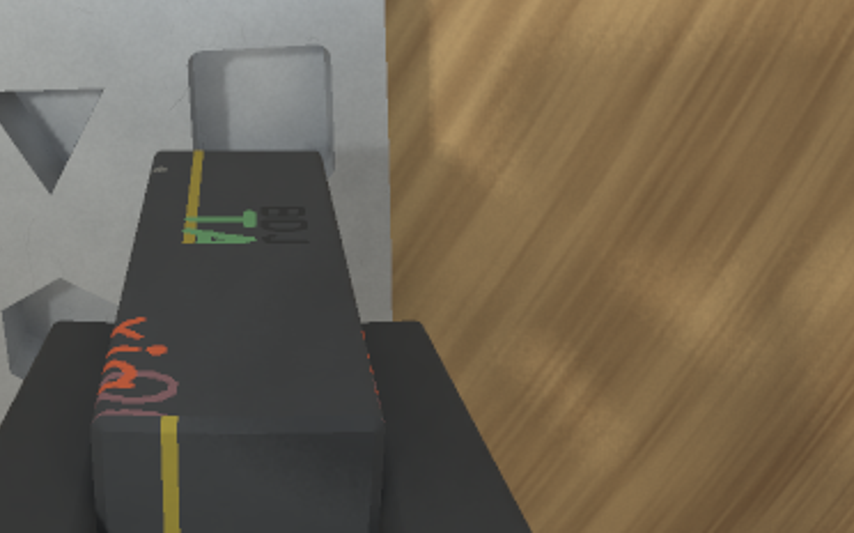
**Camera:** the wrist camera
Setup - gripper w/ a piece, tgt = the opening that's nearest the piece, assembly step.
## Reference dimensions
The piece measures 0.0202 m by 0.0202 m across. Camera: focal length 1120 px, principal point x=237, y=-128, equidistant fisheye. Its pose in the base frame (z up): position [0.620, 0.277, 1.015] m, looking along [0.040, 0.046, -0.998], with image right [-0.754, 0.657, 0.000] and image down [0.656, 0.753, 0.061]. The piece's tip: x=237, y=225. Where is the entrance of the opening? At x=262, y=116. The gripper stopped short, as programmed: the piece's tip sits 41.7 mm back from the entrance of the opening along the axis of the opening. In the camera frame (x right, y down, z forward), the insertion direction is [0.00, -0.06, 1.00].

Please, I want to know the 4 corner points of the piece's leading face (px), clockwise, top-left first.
x=161, y=154, x=314, y=154, x=312, y=292, x=163, y=292
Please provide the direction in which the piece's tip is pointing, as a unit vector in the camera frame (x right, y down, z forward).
[0.00, -0.06, 1.00]
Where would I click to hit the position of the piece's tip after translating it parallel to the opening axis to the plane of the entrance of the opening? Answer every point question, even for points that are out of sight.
x=237, y=129
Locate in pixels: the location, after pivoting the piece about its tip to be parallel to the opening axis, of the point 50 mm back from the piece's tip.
x=237, y=445
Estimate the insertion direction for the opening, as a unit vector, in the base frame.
[0.00, 0.00, -1.00]
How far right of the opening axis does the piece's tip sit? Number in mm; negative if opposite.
-3.9
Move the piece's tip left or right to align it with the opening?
Right
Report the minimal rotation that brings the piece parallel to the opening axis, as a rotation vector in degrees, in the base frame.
[0, 0, 0]
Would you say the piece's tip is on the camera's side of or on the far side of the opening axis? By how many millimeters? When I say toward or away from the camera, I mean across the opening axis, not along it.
Far side, 1.9 mm
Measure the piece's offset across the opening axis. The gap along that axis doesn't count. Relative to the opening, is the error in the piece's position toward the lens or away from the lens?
Away from the lens
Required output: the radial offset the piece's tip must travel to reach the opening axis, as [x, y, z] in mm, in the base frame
[-4.3, 0.9, 0.0]
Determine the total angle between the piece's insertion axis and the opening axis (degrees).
0°
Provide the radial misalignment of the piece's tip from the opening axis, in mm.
4.4 mm
